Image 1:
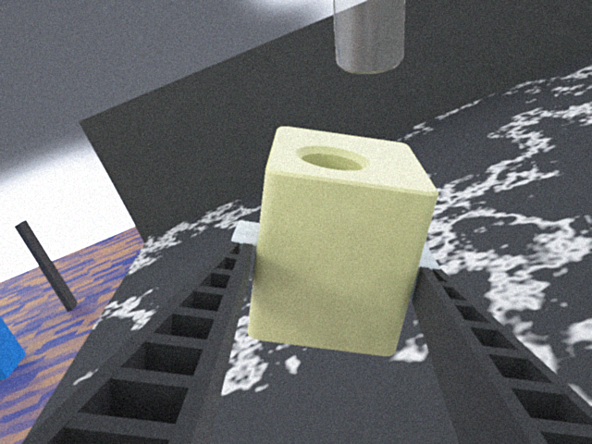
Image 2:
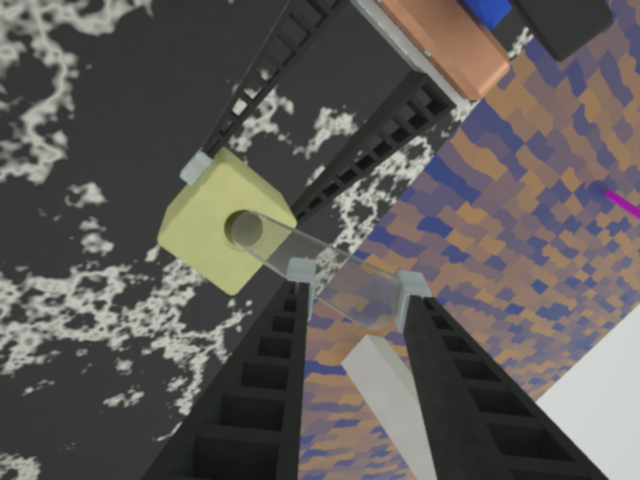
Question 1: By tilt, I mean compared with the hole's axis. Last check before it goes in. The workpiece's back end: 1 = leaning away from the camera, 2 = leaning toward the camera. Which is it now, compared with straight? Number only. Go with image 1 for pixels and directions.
2
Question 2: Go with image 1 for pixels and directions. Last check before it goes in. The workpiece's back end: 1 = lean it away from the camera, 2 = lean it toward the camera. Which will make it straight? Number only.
1
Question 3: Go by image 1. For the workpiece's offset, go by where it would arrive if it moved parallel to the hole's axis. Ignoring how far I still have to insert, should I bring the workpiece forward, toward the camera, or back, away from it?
I should bring it back.
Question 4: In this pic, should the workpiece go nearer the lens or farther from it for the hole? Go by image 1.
Farther
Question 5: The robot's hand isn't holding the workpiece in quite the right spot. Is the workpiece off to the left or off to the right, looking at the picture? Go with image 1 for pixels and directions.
It's off to the right.
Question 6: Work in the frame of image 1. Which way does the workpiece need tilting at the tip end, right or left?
Left
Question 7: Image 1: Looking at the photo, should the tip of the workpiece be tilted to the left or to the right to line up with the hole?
To the left.
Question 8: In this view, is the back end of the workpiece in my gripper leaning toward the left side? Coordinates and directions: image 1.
Yes
